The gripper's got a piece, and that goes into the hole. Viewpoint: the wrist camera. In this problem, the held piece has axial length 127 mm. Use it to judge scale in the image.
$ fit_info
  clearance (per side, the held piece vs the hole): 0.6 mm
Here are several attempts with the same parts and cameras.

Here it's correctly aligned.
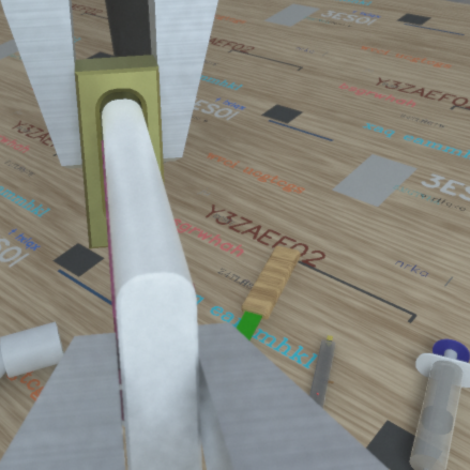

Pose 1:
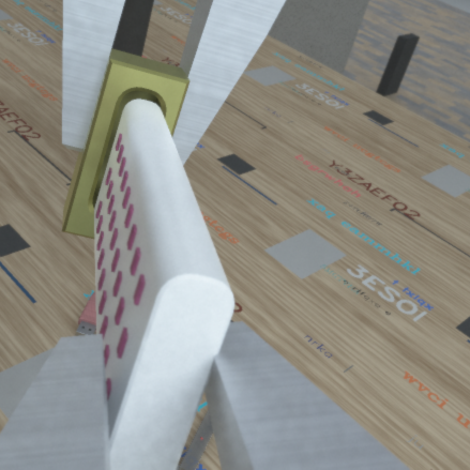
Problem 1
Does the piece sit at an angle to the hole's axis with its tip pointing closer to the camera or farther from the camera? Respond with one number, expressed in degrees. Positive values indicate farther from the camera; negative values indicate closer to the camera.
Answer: 0

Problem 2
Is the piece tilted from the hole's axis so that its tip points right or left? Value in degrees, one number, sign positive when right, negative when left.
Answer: 0
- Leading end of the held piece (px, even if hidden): (127, 164)
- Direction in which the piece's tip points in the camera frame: [-0.08, -0.31, 0.95]
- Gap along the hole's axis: 8 mm

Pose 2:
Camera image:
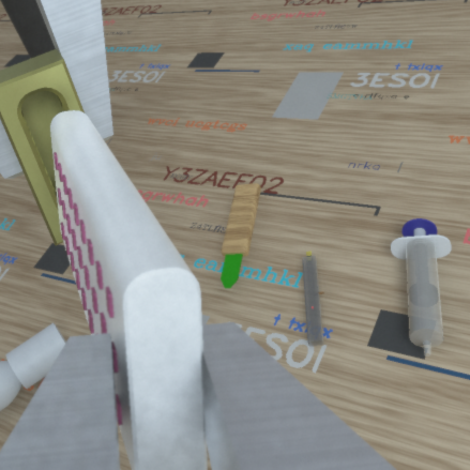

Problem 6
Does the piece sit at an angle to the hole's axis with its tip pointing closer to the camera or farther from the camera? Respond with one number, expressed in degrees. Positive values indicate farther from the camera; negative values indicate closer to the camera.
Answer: 1

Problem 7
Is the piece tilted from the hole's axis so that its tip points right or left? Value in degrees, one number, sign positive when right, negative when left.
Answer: 0
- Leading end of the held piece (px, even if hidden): (75, 177)
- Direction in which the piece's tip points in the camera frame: [-0.23, -0.27, 0.94]
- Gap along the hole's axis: 21 mm

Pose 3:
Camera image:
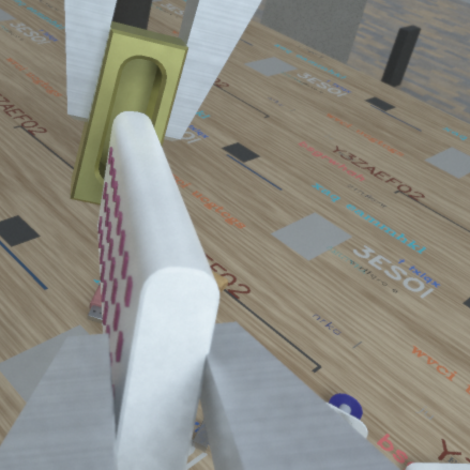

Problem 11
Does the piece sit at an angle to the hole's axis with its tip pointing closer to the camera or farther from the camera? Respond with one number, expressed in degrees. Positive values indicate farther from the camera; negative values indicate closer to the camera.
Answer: 2

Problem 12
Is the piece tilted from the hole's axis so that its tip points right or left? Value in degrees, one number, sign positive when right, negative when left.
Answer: -1
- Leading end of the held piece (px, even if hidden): (124, 177)
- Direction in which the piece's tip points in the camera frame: [-0.09, -0.27, 0.96]
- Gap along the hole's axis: 20 mm

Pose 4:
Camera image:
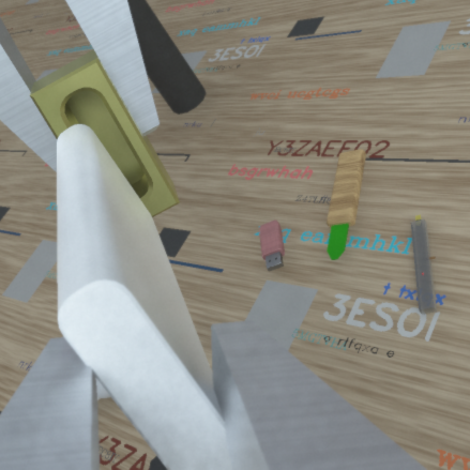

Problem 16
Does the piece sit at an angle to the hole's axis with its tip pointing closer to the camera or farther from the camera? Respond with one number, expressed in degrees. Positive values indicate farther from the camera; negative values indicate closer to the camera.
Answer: 3

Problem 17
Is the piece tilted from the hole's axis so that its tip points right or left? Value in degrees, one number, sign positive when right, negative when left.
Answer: -3
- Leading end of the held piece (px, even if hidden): (105, 184)
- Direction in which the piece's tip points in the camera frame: [-0.13, -0.25, 0.96]
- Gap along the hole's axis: 28 mm

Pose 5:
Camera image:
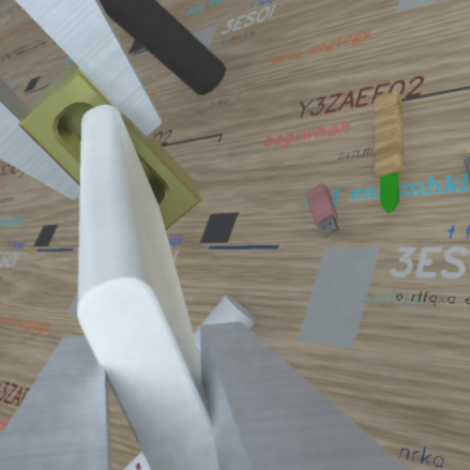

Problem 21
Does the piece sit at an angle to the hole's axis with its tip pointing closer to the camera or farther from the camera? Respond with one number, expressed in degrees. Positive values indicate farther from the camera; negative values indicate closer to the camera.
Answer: 0

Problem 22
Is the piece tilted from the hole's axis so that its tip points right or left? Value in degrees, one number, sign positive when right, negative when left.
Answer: 0
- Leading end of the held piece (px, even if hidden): (121, 168)
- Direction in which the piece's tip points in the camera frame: [-0.09, -0.30, 0.95]
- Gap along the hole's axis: 9 mm

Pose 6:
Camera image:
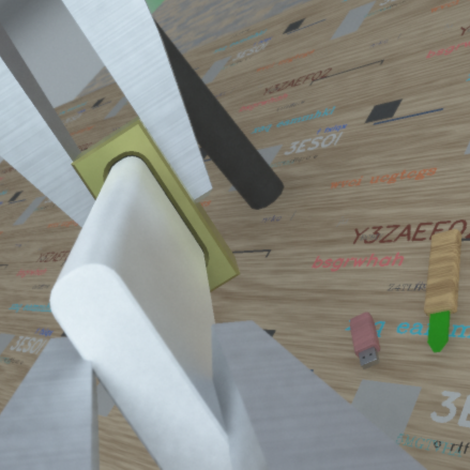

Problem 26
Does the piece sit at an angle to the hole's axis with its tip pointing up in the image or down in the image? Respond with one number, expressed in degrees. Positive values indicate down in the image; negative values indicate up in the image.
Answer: 0

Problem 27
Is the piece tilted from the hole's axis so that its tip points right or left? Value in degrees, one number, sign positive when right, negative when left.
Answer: 0
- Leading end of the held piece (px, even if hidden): (157, 216)
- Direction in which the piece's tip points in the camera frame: [0.03, -0.14, 0.99]

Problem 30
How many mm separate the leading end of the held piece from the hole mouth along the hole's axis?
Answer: Hard to tell when looking along the axis: roughly 0 to 10 mm. A look from the side would settle it.

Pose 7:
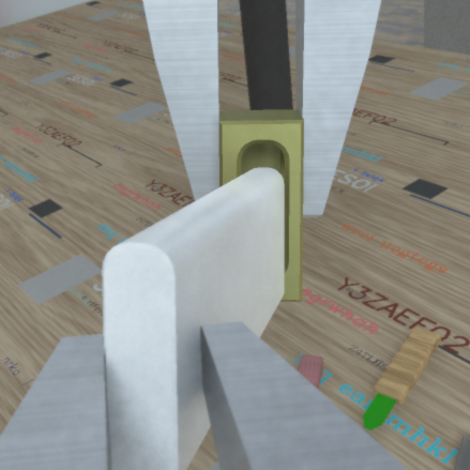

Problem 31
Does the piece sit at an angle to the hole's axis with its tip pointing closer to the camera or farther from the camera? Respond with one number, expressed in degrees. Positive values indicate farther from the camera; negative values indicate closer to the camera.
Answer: 9

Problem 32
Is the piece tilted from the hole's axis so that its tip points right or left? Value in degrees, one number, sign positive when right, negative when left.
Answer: 12
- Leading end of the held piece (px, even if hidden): (264, 235)
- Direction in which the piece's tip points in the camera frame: [0.33, -0.09, 0.94]
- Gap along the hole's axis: 5 mm
